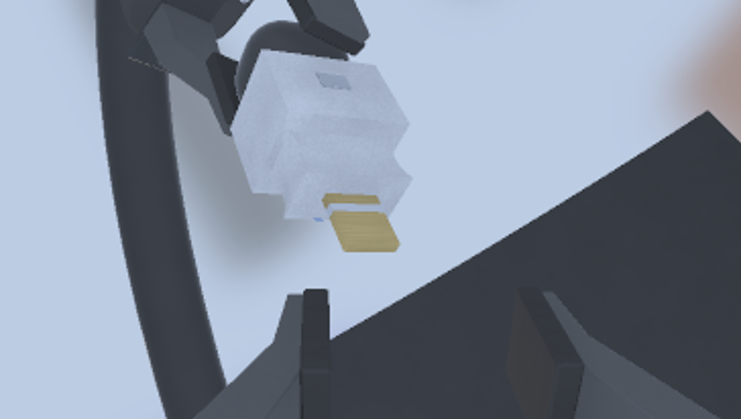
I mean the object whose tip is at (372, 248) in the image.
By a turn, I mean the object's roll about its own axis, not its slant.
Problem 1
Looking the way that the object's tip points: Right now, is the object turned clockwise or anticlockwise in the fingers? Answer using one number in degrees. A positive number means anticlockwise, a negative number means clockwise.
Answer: -17
